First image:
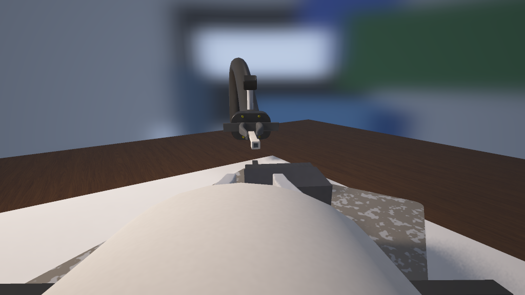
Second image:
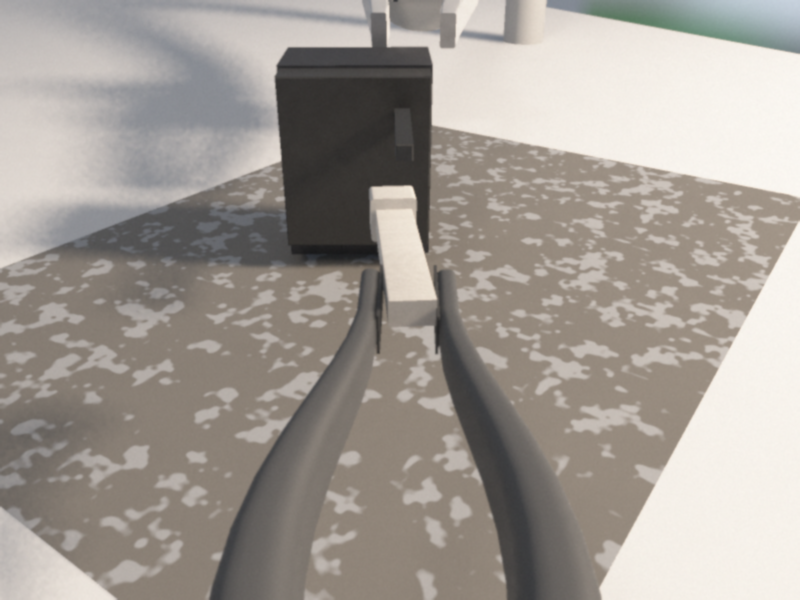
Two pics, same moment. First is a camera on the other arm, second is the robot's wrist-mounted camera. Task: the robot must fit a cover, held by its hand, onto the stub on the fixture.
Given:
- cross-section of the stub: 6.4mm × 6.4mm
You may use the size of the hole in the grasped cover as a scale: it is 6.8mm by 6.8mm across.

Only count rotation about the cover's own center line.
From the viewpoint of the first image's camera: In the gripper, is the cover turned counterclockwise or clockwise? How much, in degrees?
0°
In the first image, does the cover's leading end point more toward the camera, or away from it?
toward
